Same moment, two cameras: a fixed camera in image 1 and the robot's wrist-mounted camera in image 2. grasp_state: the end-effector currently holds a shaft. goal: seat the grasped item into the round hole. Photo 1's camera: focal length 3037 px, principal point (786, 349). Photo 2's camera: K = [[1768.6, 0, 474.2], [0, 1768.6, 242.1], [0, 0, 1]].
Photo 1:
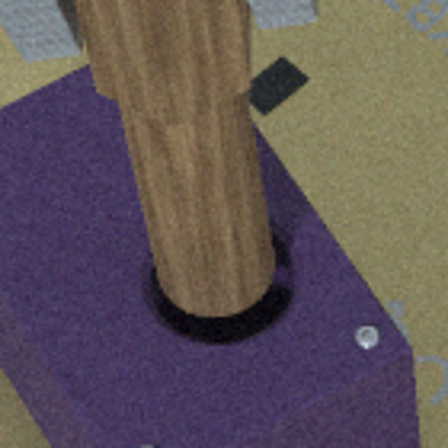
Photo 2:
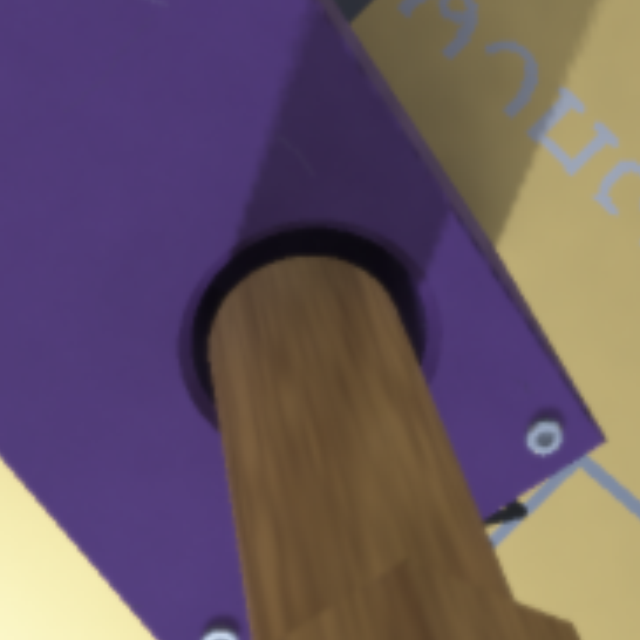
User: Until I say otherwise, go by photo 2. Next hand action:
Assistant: It's lined up and straight, so guide it straight in.

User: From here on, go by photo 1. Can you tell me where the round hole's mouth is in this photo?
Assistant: (222, 275)

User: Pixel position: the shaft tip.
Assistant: (217, 271)

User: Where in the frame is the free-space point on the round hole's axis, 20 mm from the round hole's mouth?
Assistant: (210, 215)

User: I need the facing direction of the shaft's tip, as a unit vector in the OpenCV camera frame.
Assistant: [-0.07, 0.48, 0.88]

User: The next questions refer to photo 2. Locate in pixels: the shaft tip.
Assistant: (304, 339)

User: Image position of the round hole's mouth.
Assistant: (312, 343)

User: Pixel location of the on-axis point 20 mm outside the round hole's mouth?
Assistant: (337, 431)

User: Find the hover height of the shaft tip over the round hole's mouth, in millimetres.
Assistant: 0.2 mm

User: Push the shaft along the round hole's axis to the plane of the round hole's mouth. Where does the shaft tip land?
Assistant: (304, 338)

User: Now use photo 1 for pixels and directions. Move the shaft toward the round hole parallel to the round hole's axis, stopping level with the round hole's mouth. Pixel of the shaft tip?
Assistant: (217, 271)
